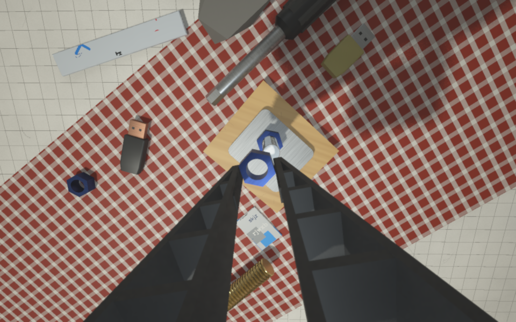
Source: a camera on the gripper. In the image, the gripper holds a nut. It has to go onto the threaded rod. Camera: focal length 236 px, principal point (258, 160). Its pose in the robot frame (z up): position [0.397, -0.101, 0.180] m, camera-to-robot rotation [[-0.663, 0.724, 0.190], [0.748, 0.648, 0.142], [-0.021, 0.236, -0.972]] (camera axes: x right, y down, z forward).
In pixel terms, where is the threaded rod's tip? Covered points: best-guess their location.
(271, 152)
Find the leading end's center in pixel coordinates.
(257, 165)
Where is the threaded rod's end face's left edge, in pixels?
(262, 152)
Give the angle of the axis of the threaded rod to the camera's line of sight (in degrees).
12
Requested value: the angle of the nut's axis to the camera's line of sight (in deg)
15
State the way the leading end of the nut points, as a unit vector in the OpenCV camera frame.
[0.05, -0.24, 0.97]
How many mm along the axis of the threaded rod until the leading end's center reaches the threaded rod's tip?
Can't tell exactly from nearly end-on: about 2 to 17 mm. A side view would help.
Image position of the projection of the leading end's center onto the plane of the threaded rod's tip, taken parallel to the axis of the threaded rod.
(258, 161)
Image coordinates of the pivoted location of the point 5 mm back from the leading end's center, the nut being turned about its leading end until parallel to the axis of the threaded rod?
(257, 167)
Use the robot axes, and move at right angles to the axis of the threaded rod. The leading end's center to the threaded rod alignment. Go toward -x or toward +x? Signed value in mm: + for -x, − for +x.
8.4
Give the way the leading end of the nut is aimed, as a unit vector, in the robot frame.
[-0.03, 0.02, -1.00]
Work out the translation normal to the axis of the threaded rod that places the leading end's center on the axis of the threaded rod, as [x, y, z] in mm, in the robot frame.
[-8.4, 2.3, 0.0]
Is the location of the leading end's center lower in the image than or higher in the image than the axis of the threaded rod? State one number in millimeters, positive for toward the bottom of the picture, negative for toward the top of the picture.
4.7
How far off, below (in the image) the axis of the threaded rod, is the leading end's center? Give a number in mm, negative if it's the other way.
4.7
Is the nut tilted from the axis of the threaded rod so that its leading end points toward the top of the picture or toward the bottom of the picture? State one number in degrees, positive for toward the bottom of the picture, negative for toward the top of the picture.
0
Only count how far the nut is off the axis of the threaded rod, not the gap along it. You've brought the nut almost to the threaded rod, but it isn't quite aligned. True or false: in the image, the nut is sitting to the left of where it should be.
True
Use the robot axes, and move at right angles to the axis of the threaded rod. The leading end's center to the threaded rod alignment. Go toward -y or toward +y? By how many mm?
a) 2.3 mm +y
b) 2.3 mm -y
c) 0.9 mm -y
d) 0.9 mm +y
a
